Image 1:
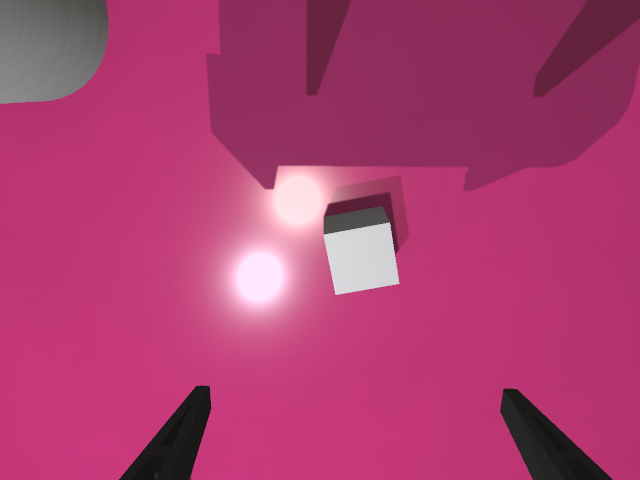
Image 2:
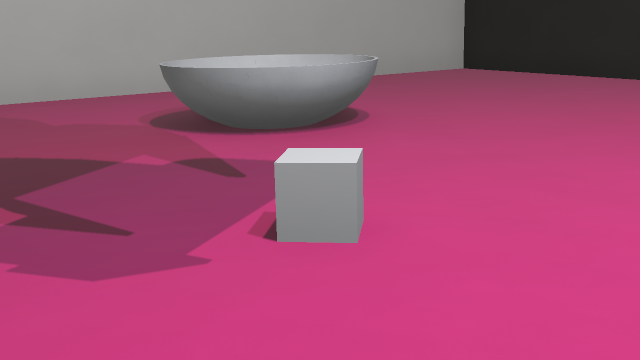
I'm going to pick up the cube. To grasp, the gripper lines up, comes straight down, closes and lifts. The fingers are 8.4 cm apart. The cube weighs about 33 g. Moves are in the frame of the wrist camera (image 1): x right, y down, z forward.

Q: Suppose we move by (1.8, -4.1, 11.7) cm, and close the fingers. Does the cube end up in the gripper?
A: Yes.

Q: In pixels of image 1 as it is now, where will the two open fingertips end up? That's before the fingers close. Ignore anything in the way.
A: (293, 249) and (451, 250)

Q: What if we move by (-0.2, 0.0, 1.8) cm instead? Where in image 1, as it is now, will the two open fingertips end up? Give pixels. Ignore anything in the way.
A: (218, 378) and (475, 381)

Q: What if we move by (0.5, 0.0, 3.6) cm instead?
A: (245, 365) and (477, 367)

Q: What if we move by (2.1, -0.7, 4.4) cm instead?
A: (291, 340) and (512, 342)
